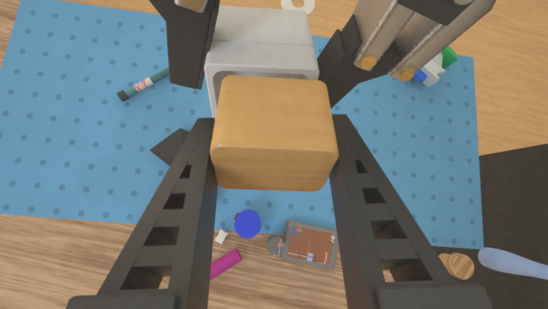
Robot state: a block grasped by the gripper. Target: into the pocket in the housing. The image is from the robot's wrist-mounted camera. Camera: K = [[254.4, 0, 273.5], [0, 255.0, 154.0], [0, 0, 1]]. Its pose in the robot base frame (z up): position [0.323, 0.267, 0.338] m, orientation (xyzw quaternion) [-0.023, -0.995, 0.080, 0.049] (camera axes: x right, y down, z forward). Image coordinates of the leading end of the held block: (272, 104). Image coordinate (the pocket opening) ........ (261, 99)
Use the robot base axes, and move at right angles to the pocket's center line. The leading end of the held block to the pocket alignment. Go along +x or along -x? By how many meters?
+x, 0.0033 m

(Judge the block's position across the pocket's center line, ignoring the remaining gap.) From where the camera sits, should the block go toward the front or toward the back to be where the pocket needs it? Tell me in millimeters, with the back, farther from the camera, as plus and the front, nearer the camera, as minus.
+3.9 mm

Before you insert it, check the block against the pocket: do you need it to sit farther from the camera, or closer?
Farther

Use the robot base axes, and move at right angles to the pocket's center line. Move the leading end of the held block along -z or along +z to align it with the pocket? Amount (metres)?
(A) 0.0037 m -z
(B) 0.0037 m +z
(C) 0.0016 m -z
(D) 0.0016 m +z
A

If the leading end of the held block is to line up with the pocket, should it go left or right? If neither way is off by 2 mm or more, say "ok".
Left

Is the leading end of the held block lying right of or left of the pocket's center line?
Right

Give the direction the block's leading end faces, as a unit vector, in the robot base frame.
[-0.09, -0.90, -0.43]

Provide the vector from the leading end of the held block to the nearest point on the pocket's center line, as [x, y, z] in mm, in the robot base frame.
[3.3, 1.6, -3.7]

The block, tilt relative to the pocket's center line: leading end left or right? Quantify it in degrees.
Right, 1.6°

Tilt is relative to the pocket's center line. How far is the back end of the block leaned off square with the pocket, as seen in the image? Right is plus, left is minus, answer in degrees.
-1.6°

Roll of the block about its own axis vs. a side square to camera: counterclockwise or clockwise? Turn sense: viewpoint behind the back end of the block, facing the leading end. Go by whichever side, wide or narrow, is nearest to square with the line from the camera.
Clockwise

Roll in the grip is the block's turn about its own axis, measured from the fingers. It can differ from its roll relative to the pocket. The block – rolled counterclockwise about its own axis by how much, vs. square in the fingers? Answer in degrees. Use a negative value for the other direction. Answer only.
-5.1
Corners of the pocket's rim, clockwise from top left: (211, 70), (312, 74), (301, 123), (218, 120)
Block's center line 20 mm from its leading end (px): (272, 160)
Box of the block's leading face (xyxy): [222, 74, 327, 128]
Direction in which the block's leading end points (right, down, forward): [0.00, -0.82, 0.57]
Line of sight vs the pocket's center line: 42.2°

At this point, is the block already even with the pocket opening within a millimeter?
No
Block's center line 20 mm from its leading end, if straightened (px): (275, 160)
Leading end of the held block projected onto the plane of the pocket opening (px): (272, 90)
